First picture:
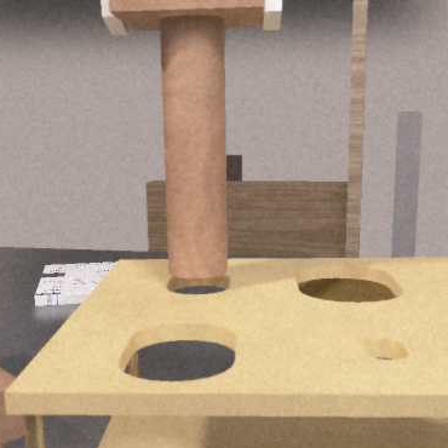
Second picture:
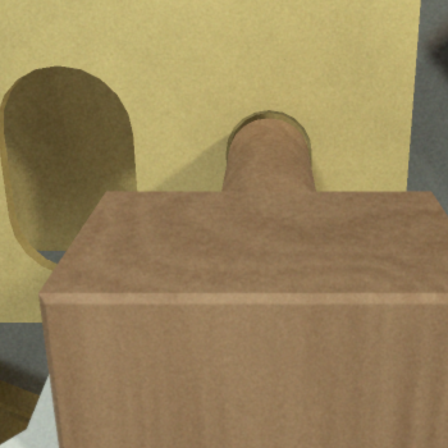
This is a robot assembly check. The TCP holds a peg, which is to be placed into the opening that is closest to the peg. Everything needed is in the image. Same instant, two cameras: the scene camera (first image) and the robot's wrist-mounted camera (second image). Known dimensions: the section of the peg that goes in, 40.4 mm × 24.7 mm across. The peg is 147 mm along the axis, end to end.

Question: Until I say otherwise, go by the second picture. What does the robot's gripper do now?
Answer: It's lined up and straight, so slide it straight in.
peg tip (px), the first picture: (198, 270)
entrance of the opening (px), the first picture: (199, 282)
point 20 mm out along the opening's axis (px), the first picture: (198, 237)
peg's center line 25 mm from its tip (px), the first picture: (197, 213)
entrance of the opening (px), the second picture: (268, 177)
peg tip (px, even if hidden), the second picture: (268, 182)
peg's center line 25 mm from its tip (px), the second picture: (268, 206)
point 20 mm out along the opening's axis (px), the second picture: (268, 196)
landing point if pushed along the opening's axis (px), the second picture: (268, 177)
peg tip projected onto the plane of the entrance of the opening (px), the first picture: (199, 282)
